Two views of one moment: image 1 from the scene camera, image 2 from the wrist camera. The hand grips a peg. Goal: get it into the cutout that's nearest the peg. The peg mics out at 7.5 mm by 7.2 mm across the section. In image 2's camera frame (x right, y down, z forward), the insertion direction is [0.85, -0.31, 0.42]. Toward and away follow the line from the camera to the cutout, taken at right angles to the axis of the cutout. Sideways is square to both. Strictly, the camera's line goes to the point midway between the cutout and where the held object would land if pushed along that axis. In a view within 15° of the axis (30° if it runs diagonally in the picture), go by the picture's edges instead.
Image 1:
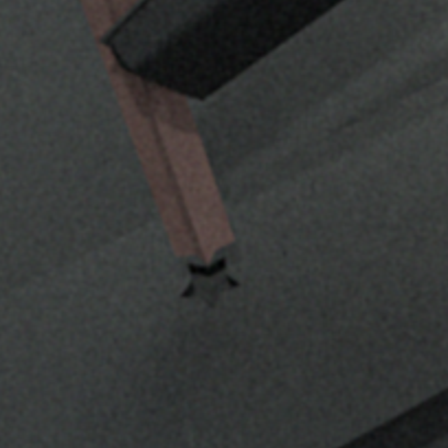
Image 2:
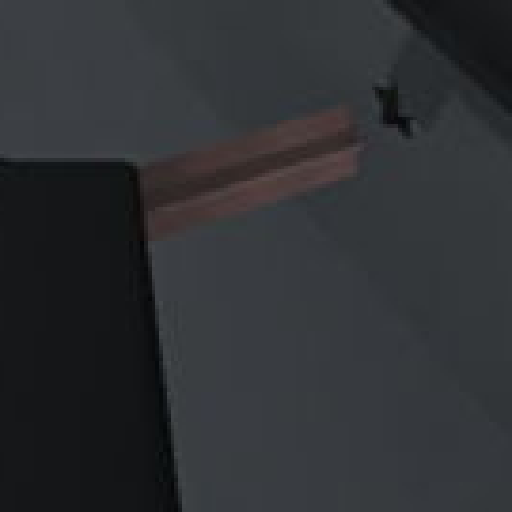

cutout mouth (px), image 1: (209, 282)
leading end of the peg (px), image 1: (204, 242)
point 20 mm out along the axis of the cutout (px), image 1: (185, 196)
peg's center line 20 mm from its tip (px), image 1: (165, 132)
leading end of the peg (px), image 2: (344, 137)
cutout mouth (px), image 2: (395, 108)
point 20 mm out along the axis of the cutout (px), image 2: (249, 177)
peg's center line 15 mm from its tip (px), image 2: (234, 172)
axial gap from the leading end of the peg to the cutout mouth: 8.0 mm
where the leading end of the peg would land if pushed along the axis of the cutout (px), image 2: (401, 110)
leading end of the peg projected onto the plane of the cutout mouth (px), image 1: (214, 276)

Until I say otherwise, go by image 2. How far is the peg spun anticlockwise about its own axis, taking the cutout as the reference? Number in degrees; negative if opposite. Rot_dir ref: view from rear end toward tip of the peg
2

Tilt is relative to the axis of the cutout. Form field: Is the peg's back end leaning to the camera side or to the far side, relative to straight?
The back end leans 9° to the camera side.

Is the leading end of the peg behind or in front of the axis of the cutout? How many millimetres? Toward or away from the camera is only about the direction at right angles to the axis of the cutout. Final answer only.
0.9 mm in front

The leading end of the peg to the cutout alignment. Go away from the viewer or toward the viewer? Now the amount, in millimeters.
0.9 mm away
